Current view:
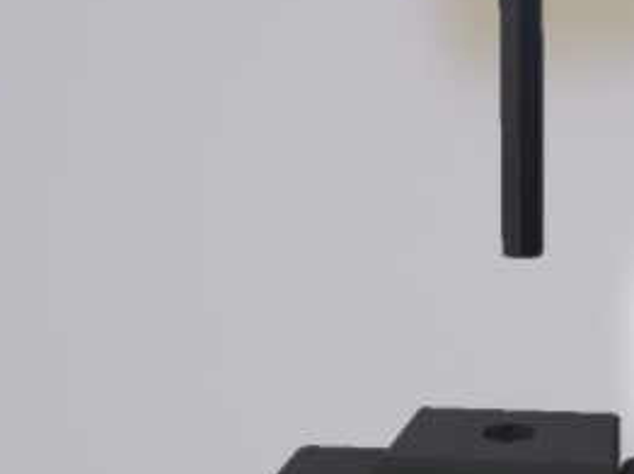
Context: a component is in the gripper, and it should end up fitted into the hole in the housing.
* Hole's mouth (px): (509,432)
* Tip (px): (523,256)
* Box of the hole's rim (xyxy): [481, 423, 536, 442]

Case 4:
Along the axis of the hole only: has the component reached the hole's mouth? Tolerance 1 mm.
No
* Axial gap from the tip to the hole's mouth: 14.7 mm
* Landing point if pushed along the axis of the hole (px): (521,389)
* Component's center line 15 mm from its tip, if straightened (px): (524,115)

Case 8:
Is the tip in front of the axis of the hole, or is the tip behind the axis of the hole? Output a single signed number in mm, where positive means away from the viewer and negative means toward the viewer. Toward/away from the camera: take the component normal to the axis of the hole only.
13.9

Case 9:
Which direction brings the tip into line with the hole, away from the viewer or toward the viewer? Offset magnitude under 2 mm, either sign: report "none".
Toward

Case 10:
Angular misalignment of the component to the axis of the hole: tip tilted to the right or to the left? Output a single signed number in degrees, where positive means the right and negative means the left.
1

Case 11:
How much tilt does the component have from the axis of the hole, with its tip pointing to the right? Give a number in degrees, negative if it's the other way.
1

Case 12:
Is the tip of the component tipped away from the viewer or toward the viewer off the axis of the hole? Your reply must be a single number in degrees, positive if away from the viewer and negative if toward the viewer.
1
